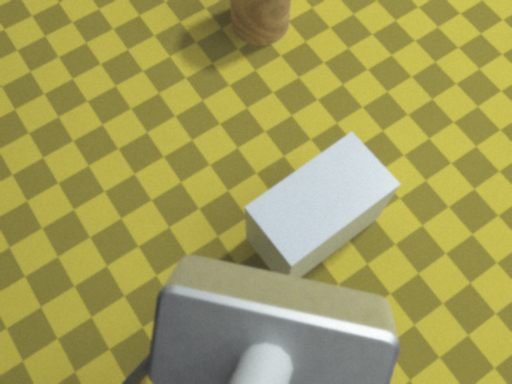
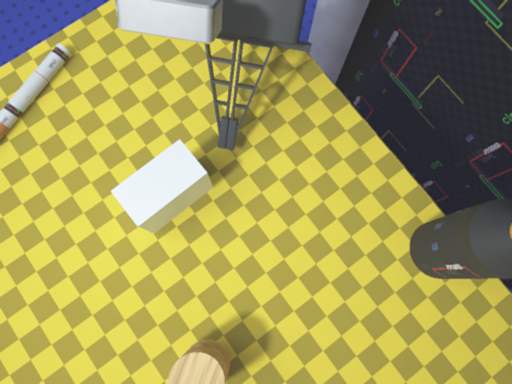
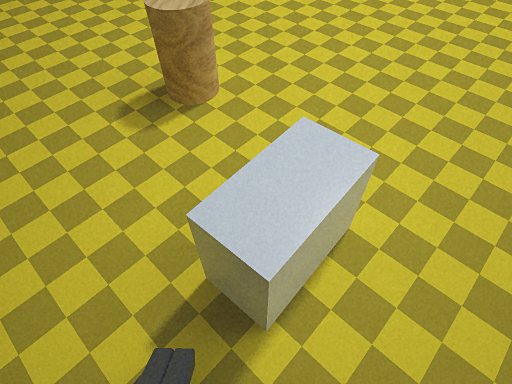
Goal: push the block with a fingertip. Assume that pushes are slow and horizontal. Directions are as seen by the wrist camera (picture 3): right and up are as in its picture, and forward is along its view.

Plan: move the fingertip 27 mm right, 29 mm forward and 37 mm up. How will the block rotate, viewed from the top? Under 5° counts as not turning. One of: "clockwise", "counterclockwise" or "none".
clockwise

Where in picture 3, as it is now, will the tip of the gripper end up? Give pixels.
[245, 250]

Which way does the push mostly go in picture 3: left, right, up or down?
up
